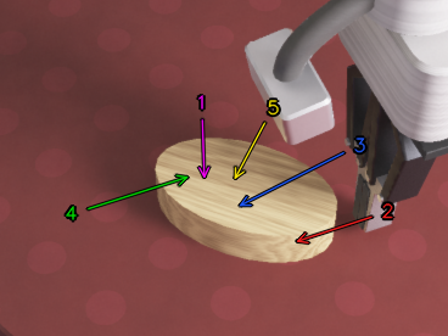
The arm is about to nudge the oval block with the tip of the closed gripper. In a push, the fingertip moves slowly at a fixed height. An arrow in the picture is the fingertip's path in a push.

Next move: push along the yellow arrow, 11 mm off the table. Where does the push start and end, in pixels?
From (264, 122) to (235, 177)

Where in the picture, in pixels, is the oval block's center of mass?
(244, 199)

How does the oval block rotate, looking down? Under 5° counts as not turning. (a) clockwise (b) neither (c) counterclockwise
c
